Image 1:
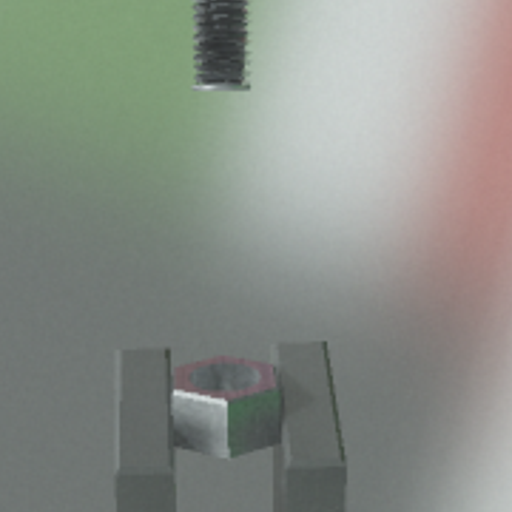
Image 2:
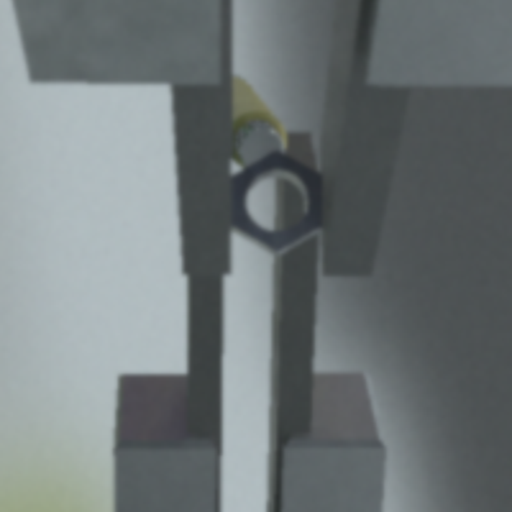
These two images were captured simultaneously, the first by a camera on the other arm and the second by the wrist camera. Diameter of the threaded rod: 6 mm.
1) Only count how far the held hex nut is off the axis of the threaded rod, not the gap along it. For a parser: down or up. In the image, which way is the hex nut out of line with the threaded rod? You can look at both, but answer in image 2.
down

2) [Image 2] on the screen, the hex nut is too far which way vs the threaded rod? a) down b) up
a

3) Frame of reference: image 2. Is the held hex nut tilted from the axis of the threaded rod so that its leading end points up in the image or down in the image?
Down

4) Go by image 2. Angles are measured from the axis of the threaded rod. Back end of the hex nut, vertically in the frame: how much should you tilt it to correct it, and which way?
15°, down

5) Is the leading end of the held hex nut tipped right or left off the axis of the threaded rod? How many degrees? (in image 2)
Right, 2°

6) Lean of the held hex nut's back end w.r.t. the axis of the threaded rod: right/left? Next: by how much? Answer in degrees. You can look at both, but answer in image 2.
Left, 2°
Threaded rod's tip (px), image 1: (221, 90)
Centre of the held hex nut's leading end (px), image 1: (224, 377)
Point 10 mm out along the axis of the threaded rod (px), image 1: (222, 196)
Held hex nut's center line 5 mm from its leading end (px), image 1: (226, 430)
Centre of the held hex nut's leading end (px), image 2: (275, 206)
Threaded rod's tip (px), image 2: (262, 150)
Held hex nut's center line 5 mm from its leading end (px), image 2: (277, 200)
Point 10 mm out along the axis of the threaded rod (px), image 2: (267, 159)
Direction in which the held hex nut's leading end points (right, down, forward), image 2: [0.01, 0.14, 0.99]
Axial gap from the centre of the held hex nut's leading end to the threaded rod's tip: 25.9 mm
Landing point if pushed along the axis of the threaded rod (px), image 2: (261, 178)
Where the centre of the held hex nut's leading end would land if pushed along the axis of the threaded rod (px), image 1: (222, 88)
